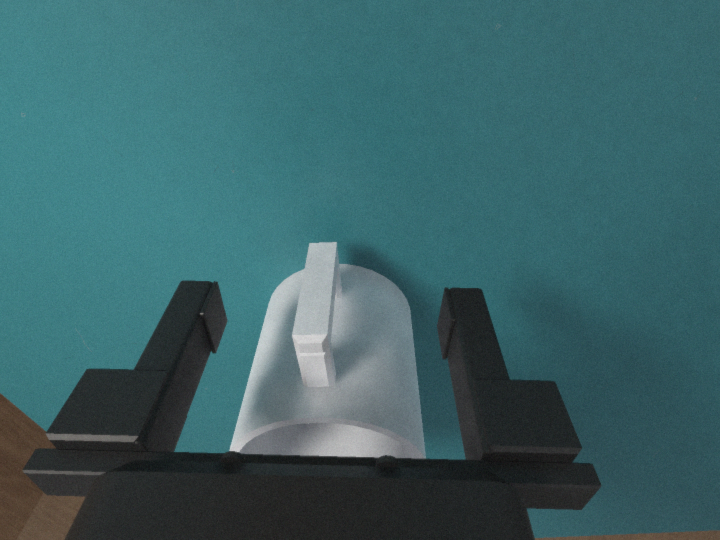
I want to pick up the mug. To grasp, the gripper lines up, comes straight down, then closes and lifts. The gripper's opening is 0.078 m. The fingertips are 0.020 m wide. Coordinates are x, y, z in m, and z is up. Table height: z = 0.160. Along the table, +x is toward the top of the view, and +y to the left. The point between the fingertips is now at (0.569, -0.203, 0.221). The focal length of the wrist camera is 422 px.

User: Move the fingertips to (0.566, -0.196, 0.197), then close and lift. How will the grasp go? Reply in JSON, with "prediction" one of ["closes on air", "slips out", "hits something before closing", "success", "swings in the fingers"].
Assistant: {"prediction": "success"}

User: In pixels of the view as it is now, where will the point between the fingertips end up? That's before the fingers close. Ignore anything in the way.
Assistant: (318, 268)

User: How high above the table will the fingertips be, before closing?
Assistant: 0.037 m

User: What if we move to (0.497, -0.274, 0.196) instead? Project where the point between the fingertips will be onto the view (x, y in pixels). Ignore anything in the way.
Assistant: (479, 374)

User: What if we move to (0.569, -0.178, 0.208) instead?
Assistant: (268, 281)
